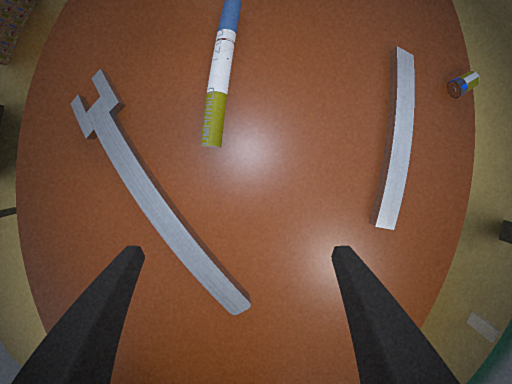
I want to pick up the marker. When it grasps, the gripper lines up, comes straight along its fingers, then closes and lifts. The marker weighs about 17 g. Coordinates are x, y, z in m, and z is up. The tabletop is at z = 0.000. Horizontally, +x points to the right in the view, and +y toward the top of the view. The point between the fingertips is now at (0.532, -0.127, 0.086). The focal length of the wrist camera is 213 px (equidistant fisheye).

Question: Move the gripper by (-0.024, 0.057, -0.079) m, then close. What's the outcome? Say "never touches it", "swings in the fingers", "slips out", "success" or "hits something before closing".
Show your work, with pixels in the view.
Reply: Open fingertips: (161, 143) and (266, 139)
Their height above the table: 0.007 m
Way in: clear.
The fingers overlap it by 0.010 m from their tips.
Width at the pads: 0.016 m
Once gripped, the pads press on it head-on.
Weight: about 17 g
Center of mass: (221, 62)
The pads can hold that.
Answer: success

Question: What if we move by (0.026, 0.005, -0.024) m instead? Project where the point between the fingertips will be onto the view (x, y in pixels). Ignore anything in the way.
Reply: (288, 227)

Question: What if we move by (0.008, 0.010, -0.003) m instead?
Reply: (252, 229)
